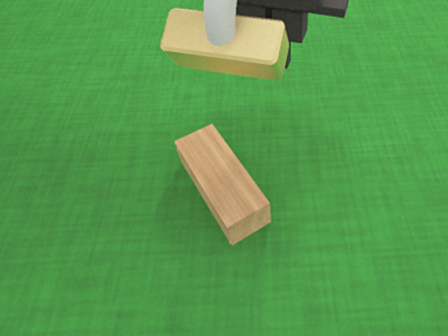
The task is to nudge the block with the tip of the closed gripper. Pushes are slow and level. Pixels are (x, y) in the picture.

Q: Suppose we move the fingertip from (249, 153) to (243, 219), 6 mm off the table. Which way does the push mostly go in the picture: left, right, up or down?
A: down

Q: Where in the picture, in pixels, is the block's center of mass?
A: (221, 180)

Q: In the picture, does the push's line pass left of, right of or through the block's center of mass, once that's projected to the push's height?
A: Right of it

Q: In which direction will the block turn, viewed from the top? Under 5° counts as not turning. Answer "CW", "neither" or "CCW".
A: CW
